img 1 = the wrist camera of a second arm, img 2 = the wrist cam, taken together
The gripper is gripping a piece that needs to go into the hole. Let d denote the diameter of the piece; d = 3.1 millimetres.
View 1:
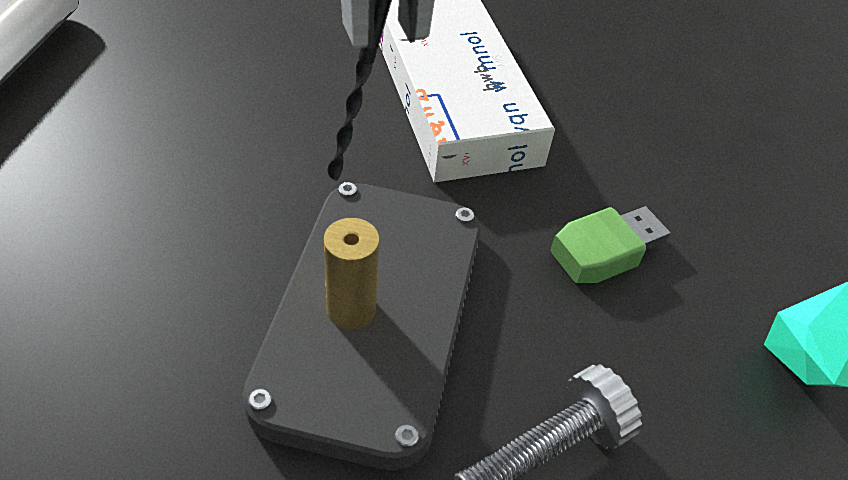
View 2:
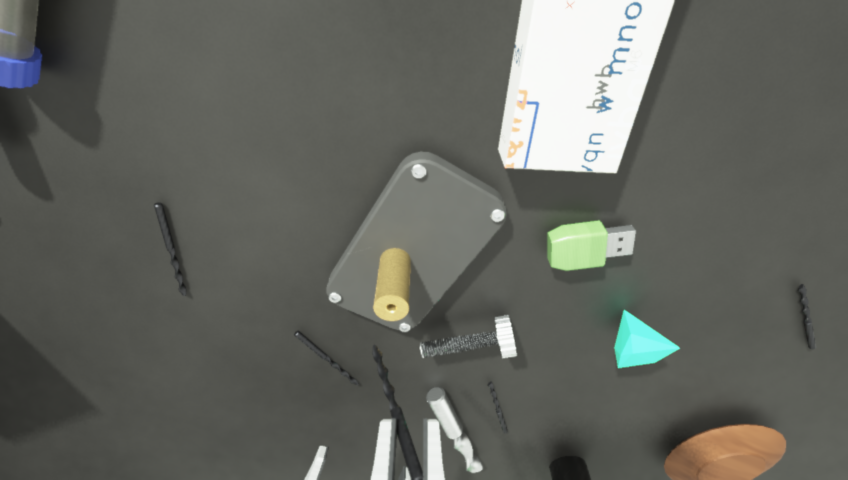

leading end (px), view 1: (332, 176)
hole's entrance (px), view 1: (351, 238)
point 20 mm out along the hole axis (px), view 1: (351, 176)
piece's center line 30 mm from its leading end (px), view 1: (370, 44)
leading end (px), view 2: (375, 348)
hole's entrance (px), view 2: (391, 308)
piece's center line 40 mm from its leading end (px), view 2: (409, 451)
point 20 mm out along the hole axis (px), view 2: (387, 351)
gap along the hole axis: 0.0196 m
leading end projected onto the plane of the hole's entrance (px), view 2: (380, 305)
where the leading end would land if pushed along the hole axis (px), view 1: (334, 237)

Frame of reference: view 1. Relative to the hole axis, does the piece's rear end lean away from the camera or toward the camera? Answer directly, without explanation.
away

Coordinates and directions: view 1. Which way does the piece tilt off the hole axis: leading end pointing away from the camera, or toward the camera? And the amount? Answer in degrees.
toward, 13 deg

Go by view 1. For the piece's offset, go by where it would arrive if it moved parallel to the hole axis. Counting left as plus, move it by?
-3.9 mm

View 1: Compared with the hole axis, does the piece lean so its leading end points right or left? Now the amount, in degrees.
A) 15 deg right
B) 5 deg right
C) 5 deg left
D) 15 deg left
D

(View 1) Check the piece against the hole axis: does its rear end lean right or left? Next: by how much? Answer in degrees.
right, 15 deg

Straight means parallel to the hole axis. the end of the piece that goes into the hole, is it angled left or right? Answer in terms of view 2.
left

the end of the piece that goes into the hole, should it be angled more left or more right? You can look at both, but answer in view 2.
right
